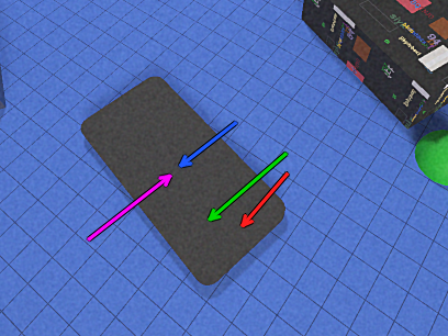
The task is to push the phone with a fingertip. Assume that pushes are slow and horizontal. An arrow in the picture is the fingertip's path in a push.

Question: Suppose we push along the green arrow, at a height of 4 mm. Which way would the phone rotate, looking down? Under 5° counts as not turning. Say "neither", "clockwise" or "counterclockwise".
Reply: clockwise
